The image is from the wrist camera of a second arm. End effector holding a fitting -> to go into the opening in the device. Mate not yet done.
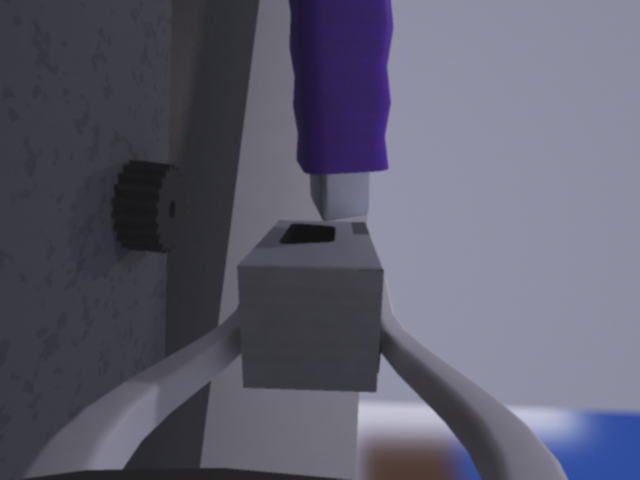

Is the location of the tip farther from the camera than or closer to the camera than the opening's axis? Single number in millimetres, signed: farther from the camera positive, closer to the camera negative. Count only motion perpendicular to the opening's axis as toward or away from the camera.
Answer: -1
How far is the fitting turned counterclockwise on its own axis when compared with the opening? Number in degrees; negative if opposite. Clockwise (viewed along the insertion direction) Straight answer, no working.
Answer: 11
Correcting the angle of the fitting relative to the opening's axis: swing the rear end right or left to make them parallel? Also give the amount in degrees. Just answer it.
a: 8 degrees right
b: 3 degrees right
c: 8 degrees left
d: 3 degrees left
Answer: b
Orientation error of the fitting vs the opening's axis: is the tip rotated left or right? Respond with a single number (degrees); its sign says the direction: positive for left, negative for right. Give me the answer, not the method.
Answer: -3
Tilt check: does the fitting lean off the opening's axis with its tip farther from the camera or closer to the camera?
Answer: farther
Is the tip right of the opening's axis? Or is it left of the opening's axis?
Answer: right
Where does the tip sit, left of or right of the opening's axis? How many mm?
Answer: 7 mm right
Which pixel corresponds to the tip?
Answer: [338, 206]
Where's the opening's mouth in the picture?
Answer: [310, 232]
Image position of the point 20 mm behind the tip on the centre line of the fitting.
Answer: [336, 124]
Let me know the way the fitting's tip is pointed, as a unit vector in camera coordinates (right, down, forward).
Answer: [0.03, 0.93, 0.36]
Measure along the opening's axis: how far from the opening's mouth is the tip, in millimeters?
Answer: 7 mm
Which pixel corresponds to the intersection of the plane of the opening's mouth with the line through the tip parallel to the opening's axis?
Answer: [337, 234]
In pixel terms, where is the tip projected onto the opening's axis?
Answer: [310, 205]
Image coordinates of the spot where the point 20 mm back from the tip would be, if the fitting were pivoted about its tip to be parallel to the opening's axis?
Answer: [340, 124]
